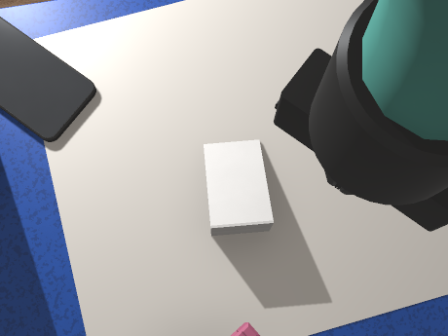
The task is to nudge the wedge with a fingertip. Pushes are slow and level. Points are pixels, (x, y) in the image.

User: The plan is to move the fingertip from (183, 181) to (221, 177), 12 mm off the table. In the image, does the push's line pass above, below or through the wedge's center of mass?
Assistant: Above it

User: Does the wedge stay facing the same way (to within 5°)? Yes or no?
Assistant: No
